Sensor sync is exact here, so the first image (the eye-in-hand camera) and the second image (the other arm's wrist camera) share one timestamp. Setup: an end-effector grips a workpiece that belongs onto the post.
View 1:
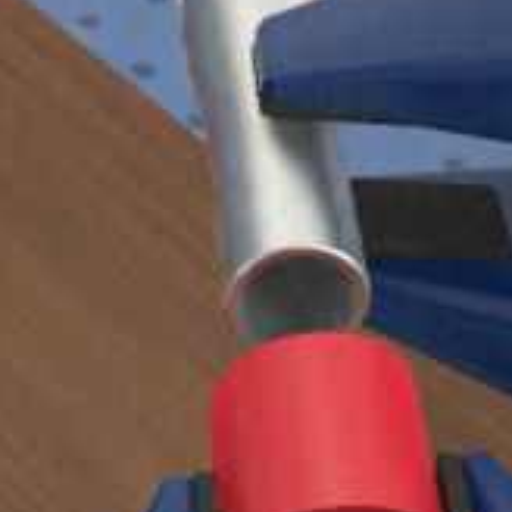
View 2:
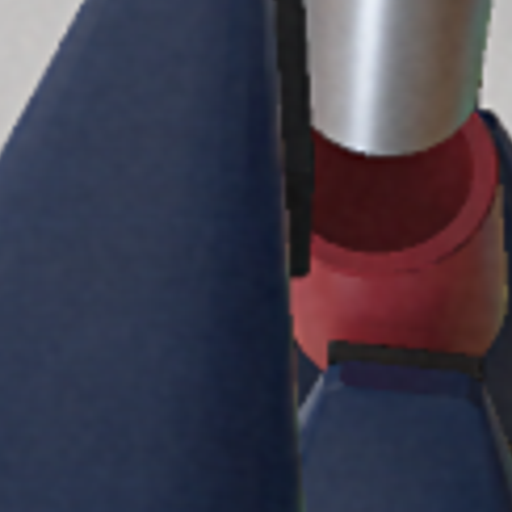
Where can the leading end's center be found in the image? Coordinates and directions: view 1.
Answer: (311, 401)
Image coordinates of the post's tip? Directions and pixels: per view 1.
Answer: (297, 304)
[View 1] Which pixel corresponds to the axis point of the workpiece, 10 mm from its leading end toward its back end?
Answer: (325, 496)
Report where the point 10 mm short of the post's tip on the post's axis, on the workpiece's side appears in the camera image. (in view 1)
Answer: (308, 379)
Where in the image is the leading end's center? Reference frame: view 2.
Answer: (378, 169)
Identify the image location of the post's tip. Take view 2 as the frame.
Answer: (384, 73)
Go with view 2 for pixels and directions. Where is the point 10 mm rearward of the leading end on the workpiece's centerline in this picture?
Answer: (388, 241)
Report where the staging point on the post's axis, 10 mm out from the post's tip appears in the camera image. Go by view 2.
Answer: (377, 151)
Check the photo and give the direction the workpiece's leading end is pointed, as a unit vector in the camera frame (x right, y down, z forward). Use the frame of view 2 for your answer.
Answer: [-0.13, -0.69, -0.71]
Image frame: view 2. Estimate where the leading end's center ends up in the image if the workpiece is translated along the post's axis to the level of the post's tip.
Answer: (386, 74)
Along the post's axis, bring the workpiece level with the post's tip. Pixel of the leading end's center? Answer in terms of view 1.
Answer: (297, 306)
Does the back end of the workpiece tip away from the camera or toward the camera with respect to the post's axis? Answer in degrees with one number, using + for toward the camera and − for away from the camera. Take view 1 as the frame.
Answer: -7
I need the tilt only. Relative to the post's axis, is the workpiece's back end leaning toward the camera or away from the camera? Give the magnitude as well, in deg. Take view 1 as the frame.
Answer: 7° away
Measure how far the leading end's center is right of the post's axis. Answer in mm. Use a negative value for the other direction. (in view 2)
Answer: +0.2
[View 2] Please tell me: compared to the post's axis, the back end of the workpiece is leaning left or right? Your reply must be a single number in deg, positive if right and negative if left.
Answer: +7
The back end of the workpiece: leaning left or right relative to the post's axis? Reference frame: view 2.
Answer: Right
